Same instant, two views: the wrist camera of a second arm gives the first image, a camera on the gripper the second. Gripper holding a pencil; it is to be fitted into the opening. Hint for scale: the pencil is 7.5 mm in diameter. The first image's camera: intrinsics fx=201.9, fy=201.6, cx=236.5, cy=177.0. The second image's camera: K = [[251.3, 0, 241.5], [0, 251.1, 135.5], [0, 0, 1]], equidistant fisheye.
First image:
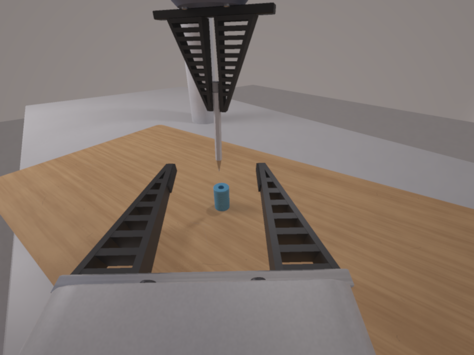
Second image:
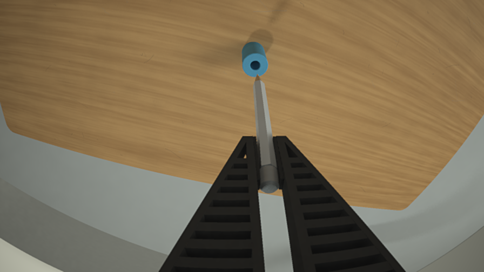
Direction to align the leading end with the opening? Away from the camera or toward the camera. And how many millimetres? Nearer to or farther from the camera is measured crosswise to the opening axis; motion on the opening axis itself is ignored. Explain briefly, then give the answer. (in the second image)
The second image: leading end at [257, 74], opening at [255, 65]
The first image: leading end at [219, 171], opening at [221, 187]
Let g be the gap along the axis, d the offset away from the second image's camera, and s the offset to the right in the second image
s ≈ 0.6 mm
In the second image it looks 6.2 mm out along the axis: 0.38 g + 0.93 d = 6.2
In the first image it looks 18.9 mm out along the axis: 0.81 g + 0.57 d + 0.13 s = 18.9
Solving: g = 26.0 mm, d = -4.0 mm
Answer: Away, 4.0 mm
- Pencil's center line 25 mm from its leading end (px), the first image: [218, 152]
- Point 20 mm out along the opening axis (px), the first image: [220, 173]
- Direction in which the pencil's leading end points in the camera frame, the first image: [-0.02, 0.85, 0.53]
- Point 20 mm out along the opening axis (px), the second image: [256, 76]
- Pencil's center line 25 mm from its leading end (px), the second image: [259, 92]
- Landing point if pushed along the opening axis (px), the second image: [255, 60]
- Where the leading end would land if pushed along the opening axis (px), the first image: [220, 188]

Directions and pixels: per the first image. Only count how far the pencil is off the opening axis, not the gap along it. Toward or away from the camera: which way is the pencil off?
Toward the camera
